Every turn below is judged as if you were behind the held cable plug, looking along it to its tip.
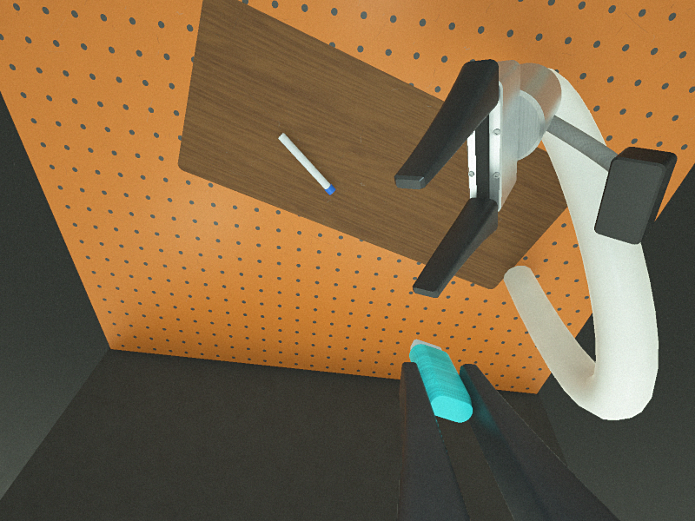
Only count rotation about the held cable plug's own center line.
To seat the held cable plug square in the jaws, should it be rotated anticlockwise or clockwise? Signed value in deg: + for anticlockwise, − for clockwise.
18.1
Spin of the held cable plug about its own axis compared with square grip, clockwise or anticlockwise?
clockwise
